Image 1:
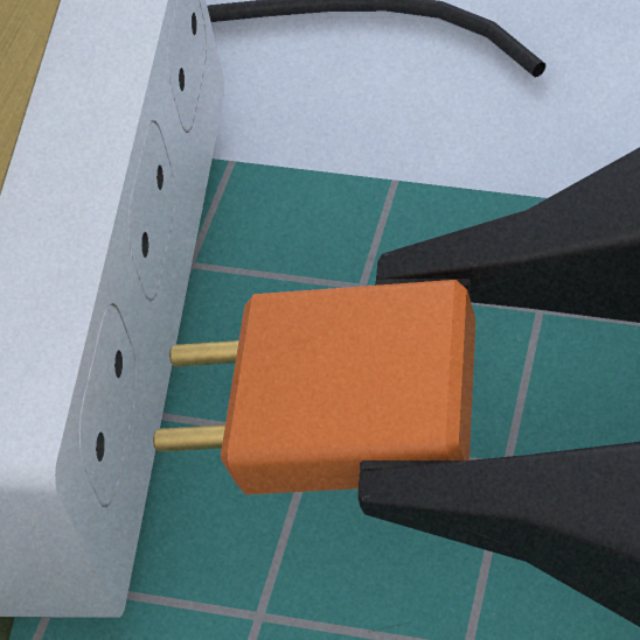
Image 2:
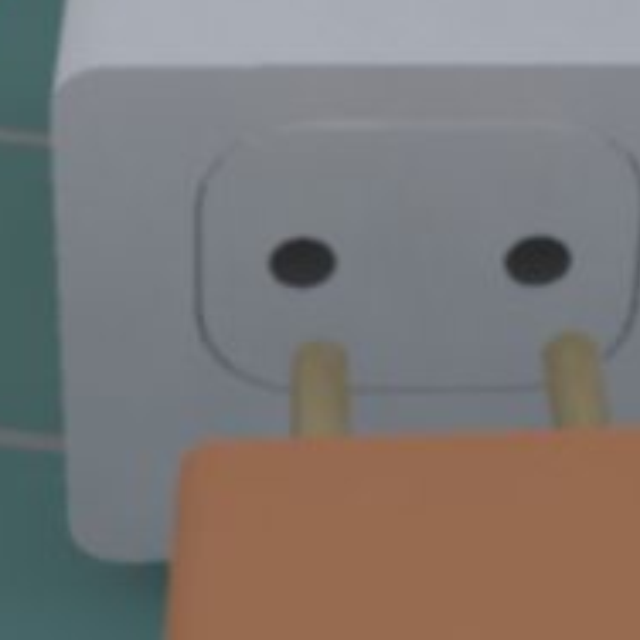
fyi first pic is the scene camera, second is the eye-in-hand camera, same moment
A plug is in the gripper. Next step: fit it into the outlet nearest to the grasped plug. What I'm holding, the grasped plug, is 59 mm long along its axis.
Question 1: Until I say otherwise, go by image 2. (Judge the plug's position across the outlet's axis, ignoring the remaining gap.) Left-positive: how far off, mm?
-1.3 mm
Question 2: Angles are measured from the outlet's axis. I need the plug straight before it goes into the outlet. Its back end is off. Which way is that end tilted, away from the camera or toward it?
Toward the camera.
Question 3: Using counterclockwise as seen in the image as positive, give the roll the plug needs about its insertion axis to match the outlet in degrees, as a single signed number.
-2
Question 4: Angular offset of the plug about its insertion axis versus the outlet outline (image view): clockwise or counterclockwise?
counterclockwise
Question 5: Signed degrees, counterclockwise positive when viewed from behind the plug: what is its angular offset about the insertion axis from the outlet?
+2
